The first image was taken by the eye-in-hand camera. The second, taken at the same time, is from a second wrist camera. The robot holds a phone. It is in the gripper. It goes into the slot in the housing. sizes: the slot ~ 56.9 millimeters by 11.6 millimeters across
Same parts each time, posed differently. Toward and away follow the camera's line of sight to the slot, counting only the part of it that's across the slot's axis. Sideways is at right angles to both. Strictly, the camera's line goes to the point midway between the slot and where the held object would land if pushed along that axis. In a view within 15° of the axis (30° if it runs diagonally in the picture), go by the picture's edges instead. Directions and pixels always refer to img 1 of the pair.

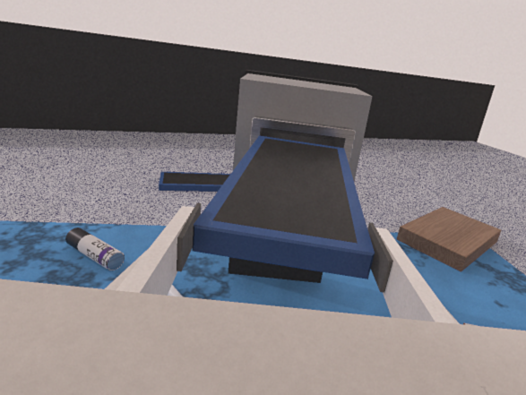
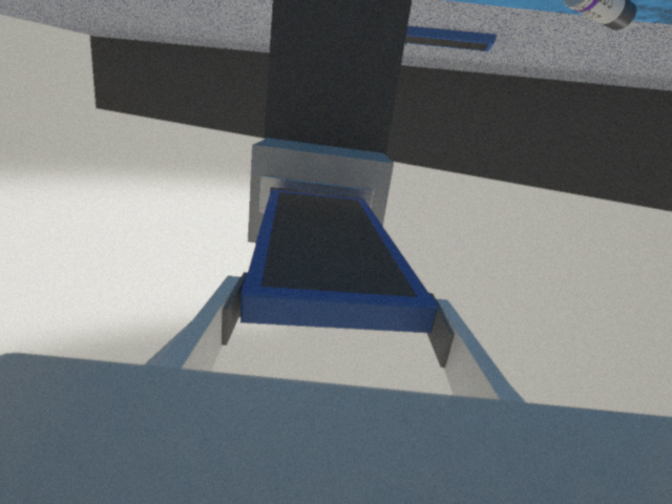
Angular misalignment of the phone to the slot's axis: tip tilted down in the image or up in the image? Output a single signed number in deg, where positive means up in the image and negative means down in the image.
-1
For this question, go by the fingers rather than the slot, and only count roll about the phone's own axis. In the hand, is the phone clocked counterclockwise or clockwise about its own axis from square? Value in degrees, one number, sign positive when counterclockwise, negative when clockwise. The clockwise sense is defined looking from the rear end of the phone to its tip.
0
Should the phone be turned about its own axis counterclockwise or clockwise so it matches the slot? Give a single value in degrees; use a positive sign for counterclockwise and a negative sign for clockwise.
0

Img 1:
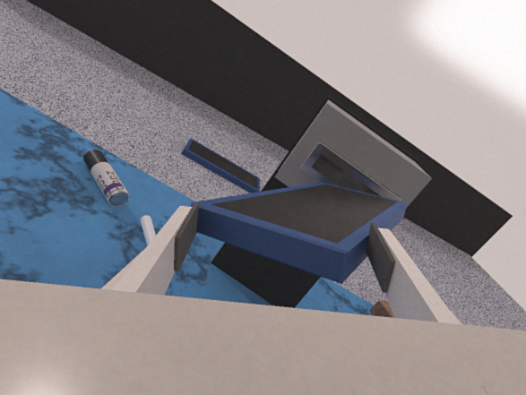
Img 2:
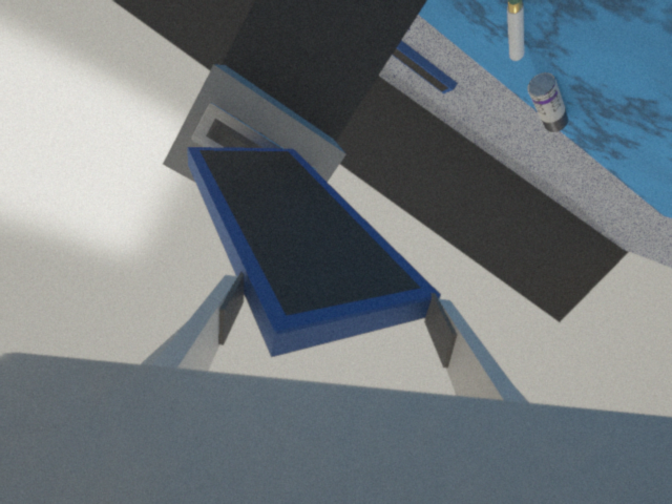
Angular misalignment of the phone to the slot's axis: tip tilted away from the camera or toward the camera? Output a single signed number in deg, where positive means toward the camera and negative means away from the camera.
-15
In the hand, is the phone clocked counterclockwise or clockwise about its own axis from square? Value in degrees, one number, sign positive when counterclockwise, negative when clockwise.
-3
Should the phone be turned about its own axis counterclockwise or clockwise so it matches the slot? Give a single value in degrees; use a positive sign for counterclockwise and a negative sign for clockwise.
-27

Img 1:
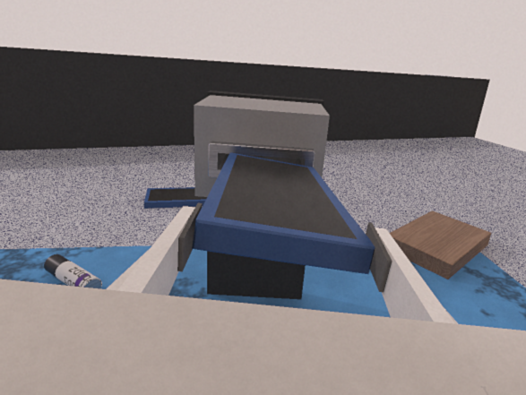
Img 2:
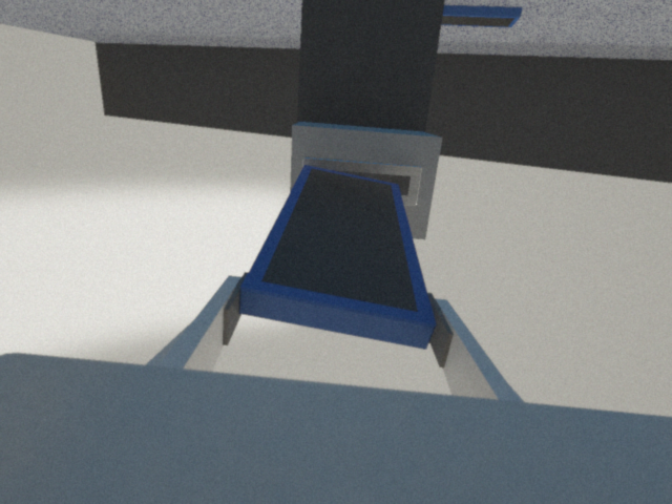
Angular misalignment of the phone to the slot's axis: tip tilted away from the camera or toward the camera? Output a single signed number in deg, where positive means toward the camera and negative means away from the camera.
-7
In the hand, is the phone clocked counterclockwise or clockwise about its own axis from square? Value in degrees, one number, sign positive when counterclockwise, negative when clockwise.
-4
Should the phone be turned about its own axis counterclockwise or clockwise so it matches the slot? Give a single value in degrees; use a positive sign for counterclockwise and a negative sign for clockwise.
7

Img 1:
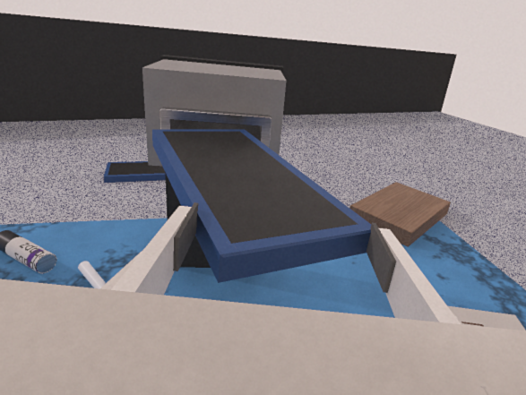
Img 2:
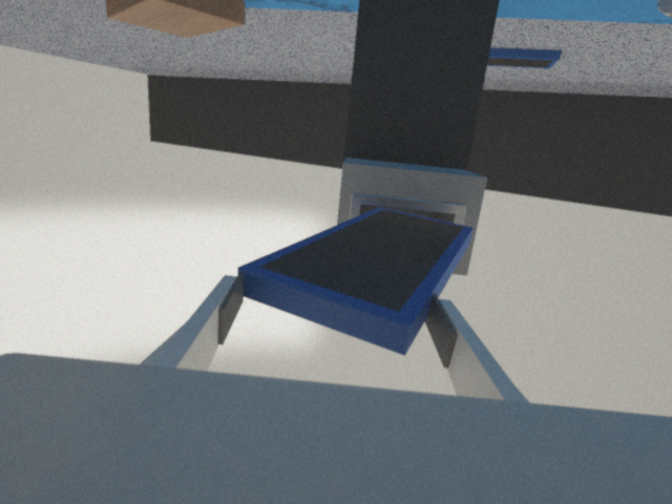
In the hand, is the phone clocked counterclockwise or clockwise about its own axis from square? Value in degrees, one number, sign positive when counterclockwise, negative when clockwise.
0
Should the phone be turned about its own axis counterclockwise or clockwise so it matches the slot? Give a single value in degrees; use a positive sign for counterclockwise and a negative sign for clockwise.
2
